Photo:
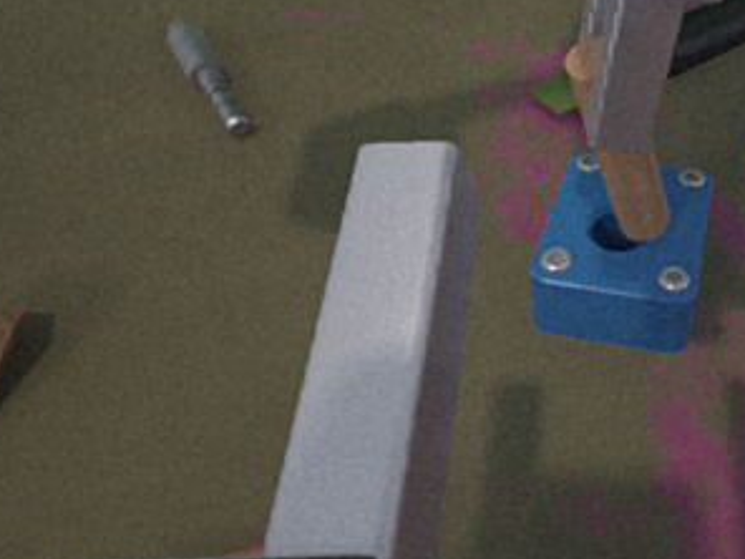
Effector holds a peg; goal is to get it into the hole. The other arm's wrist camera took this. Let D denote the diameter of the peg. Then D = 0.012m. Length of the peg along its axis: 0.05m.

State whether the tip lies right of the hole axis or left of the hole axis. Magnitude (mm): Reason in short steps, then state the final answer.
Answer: Tip at [644, 219], hole at [619, 227]
Gap along the axis ≈ 2.2 mm
Pushed straight in, it lands at [644, 226]
Its miss has a component of 24.8 px right
Scale that way ≈ 4.21 px/mm
Offset = 24.8 / 4.21 = 5.9 mm
=> Right, 5.9 mm
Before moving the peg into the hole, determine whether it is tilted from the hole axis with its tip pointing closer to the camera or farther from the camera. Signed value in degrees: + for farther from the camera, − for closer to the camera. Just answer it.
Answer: 10
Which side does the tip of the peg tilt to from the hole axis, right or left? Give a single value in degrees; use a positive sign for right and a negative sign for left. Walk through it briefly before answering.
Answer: Tip at [644, 219]
50 mm back along its center line: [597, 58]
If it were straight, that would be at [663, 30]
The difference has a component of 62.7 px left
At about 5.41 px/mm, that's 62.7 / 5.41 = 11.6 mm
Its rear end leans asin(11.6 / 50) = 13° that way, so its tip points right
=> 13
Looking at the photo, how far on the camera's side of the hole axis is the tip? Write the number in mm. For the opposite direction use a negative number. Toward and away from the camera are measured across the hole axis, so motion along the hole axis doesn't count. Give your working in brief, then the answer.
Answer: Tip at [644, 219], hole at [619, 227]
Gap along the axis ≈ 2.2 mm
Pushed straight in, it lands at [644, 226]
Its miss has a component of 3.1 px farther from the camera
Scale that way ≈ 2.95 px/mm
Offset = 3.1 / 2.95 = 1.1 mm
=> -1.1
